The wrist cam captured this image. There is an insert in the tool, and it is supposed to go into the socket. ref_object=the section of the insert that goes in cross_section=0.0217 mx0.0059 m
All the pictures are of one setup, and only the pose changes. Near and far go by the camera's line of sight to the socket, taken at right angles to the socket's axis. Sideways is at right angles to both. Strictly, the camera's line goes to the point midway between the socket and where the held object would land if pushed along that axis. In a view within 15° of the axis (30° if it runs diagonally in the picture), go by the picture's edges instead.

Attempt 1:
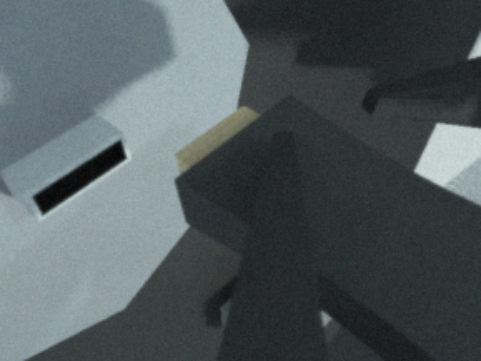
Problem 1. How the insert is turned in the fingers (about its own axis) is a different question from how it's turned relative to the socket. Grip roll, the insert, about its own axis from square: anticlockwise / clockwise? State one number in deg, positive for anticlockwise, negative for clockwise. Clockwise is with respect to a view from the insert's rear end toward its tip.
0

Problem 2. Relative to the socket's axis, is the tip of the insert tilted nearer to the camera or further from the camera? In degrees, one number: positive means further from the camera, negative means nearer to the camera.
0

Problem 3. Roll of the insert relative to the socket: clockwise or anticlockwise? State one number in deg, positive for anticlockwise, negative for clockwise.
0

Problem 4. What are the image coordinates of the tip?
(211, 138)

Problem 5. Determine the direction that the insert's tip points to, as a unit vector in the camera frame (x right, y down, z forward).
[-0.74, -0.43, 0.51]

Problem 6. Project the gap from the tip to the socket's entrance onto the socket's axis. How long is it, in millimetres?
12.7 mm

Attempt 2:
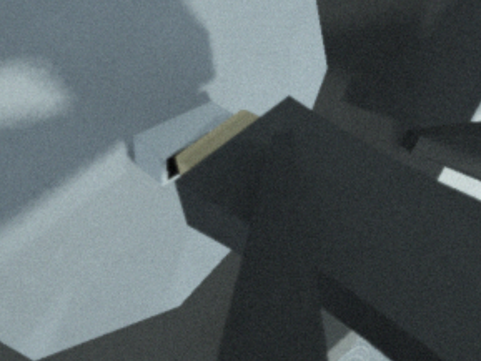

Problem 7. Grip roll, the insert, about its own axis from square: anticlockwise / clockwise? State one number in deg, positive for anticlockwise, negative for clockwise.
0

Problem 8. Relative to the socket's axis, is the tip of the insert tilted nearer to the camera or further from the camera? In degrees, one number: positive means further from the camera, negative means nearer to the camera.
2

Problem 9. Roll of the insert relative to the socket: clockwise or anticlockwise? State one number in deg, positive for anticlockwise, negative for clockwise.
11

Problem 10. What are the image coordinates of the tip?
(211, 141)

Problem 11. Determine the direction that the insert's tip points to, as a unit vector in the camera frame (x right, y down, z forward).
[-0.74, -0.40, 0.53]

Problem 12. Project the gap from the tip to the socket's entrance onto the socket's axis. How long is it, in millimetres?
2.7 mm

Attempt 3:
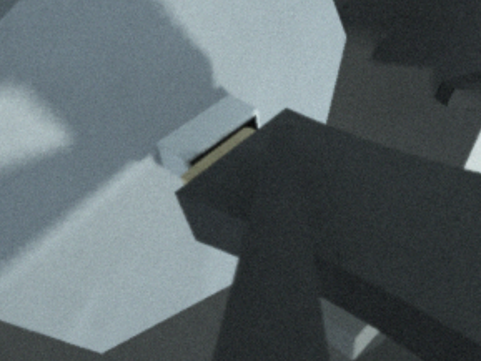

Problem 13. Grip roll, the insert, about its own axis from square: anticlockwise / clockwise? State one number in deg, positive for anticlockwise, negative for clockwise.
0

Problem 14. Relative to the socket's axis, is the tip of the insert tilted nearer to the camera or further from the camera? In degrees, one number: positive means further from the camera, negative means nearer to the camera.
10

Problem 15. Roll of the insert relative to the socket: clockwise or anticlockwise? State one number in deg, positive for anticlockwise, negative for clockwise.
1

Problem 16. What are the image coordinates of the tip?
(216, 160)

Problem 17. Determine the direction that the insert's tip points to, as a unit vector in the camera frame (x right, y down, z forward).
[-0.71, -0.24, 0.66]

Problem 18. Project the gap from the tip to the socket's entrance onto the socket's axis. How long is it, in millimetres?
1.7 mm

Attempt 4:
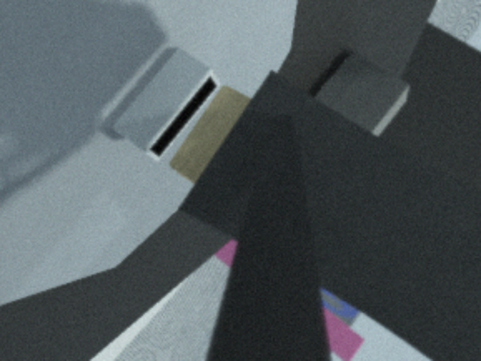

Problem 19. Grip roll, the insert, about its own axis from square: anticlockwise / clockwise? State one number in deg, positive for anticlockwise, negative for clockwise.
26

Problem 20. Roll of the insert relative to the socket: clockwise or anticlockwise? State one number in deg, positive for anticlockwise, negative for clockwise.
-1

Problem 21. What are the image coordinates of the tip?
(199, 128)

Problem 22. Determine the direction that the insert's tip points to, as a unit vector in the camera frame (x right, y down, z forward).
[-0.84, -0.46, 0.30]

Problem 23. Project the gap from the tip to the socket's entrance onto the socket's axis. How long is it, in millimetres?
8.0 mm

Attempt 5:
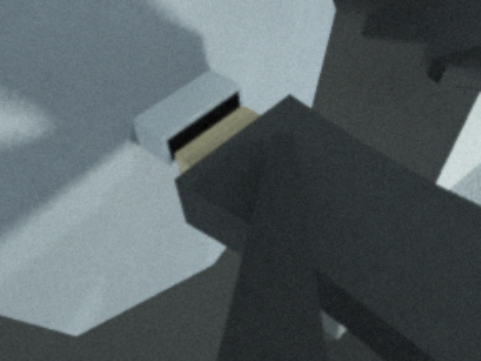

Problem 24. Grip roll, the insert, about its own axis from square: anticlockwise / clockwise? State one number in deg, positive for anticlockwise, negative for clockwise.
0

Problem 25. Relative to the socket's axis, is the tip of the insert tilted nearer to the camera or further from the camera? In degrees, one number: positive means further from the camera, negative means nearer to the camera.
0

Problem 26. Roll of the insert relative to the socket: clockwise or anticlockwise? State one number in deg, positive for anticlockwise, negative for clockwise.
0

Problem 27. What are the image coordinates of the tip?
(211, 138)

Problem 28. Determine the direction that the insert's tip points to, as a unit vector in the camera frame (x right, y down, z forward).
[-0.74, -0.43, 0.51]

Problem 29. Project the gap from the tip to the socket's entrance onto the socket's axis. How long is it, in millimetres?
2.6 mm
